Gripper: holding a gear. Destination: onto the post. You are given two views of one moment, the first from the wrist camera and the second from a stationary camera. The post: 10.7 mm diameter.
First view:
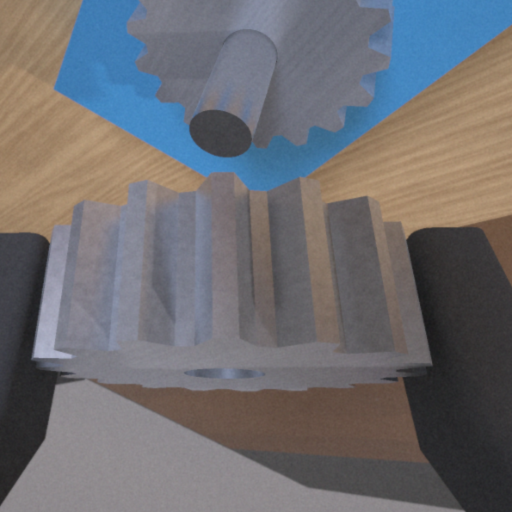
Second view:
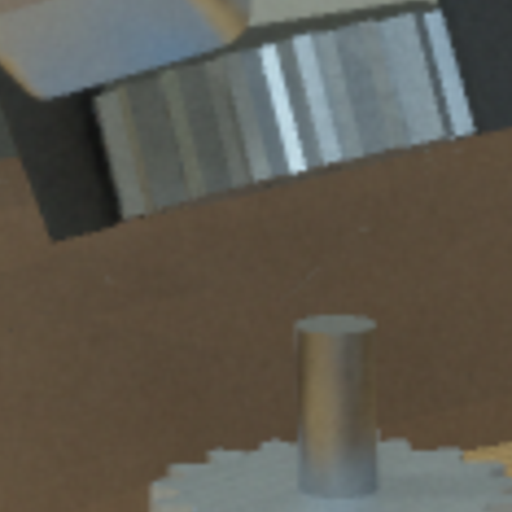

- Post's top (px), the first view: [220, 134]
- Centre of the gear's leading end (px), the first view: [222, 256]
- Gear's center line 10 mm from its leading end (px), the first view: [223, 323]
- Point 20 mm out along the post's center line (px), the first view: [184, 232]
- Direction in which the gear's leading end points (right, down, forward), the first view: [0.03, -0.89, 0.45]
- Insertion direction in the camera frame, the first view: [0.30, -0.76, 0.57]
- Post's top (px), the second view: [335, 324]
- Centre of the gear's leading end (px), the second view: [302, 176]
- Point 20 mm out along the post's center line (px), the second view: [333, 177]
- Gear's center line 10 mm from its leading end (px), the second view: [283, 104]
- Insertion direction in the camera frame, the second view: [0.04, 0.99, 0.15]
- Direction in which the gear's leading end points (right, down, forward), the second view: [0.23, 0.97, -0.10]
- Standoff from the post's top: 19 mm
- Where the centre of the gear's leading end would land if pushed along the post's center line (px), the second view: [304, 312]
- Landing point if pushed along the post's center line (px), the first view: [248, 166]

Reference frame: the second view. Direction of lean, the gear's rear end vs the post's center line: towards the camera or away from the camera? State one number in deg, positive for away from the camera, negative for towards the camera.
13.4

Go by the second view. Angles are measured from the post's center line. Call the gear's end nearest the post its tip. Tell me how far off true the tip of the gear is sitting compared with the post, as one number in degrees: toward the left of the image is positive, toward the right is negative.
-13.2°

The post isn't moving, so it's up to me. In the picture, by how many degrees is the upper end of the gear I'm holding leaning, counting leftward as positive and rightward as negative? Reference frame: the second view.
13.2°

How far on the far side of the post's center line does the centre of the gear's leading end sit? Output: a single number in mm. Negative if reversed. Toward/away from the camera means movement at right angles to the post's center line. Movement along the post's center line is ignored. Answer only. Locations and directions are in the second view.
7

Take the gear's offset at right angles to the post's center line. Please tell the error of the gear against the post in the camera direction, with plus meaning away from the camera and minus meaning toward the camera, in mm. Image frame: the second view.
+7 mm

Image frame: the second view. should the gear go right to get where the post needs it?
yes

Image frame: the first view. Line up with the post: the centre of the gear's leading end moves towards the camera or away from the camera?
Towards

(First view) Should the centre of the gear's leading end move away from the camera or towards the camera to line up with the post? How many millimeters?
5 mm towards
